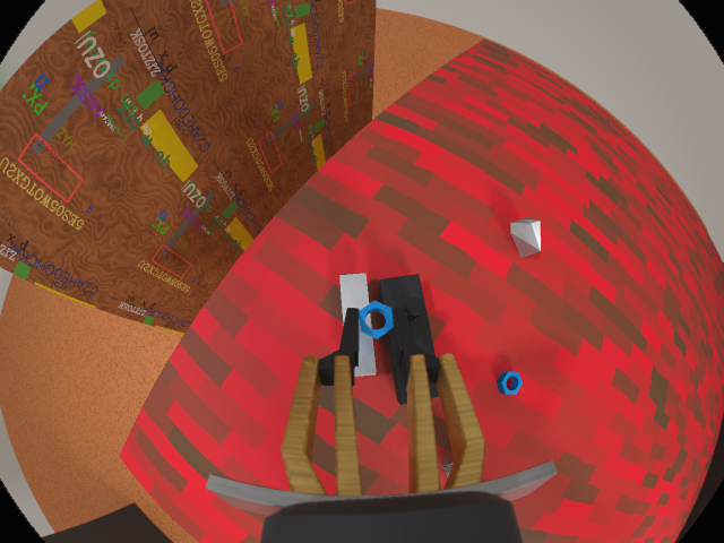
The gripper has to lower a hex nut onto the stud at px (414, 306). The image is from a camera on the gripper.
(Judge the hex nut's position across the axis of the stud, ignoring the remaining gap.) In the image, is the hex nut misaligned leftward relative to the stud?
Yes
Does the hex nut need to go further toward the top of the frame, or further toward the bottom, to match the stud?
Further toward the top
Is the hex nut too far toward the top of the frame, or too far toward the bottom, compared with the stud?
Too far toward the bottom
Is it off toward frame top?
No
